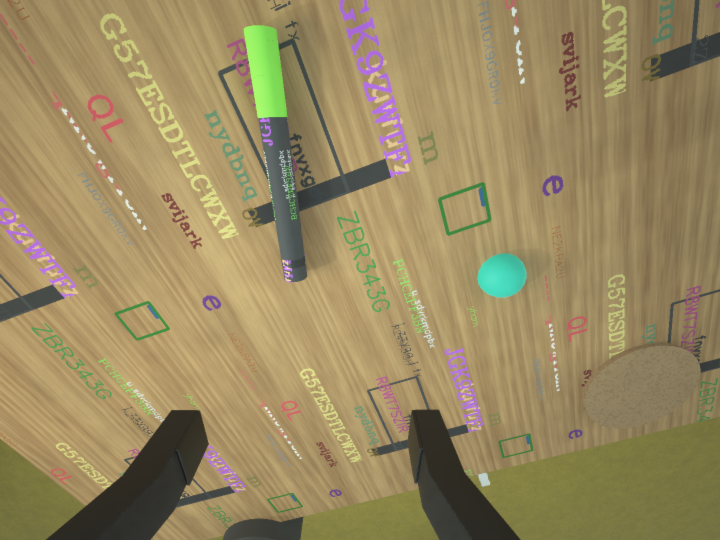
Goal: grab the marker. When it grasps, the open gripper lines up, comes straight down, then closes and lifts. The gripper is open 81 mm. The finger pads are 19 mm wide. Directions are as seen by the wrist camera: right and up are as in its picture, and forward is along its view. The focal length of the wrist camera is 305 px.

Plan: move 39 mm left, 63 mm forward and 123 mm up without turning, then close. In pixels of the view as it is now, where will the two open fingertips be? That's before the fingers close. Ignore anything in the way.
[194, 169] and [329, 172]

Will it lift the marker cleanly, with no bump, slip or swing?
Yes

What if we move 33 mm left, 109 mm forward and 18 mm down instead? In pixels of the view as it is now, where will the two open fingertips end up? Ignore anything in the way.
[234, 376] and [342, 377]

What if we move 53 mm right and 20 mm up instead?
[338, 377] and [539, 377]
